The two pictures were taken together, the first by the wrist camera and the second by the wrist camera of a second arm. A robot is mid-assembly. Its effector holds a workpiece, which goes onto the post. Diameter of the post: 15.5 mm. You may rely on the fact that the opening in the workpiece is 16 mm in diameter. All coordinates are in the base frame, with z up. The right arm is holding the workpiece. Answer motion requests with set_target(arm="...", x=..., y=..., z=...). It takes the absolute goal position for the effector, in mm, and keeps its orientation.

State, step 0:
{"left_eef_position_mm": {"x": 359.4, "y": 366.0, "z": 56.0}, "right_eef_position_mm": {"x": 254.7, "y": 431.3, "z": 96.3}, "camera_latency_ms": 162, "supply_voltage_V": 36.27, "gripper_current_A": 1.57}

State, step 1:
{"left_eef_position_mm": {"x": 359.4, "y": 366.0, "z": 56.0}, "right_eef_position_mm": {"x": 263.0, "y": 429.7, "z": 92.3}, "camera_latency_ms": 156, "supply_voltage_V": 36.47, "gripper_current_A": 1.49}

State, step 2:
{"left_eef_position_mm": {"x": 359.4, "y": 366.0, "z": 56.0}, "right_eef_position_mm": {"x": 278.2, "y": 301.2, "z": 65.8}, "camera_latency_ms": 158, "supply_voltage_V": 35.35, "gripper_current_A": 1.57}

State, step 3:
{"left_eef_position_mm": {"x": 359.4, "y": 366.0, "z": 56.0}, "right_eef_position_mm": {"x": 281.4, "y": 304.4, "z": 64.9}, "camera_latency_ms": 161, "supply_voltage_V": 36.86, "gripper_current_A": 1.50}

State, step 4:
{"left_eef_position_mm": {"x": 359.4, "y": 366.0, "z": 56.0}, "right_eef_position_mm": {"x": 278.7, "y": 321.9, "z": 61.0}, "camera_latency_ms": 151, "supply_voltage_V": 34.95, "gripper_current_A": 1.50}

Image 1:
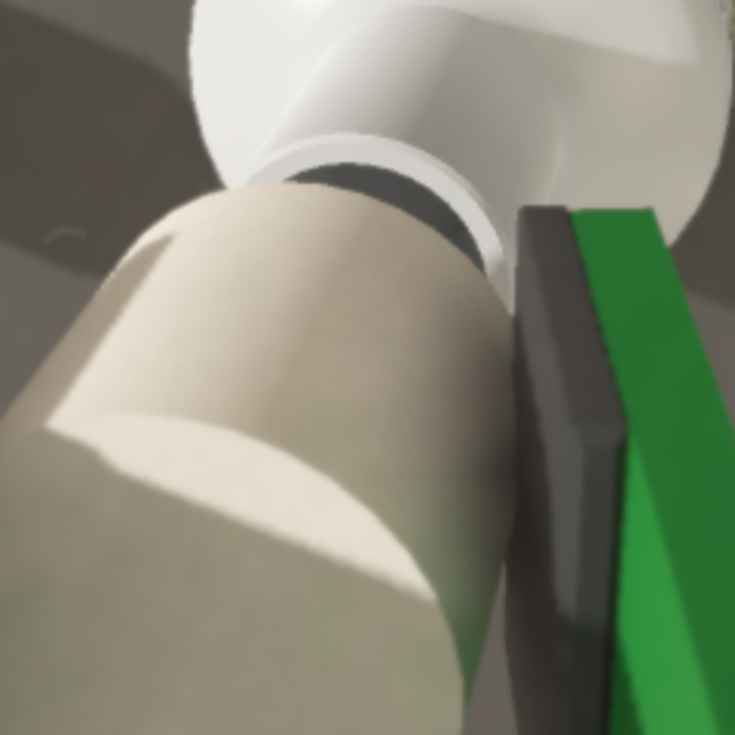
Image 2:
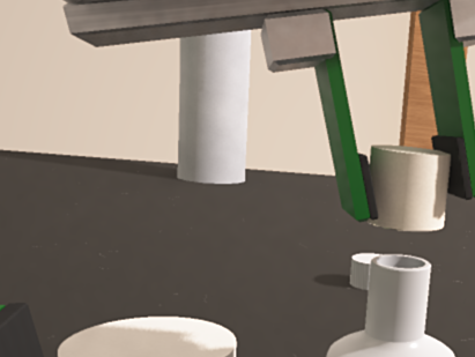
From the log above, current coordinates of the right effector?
{"x": 278.7, "y": 321.9, "z": 61.0}
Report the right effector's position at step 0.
{"x": 254.7, "y": 431.3, "z": 96.3}
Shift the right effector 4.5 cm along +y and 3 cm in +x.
set_target(arm="right", x=308.7, y=366.9, z=61.0)
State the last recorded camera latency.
151 ms
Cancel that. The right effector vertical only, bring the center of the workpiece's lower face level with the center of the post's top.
set_target(arm="right", x=278.7, y=321.9, z=50.8)
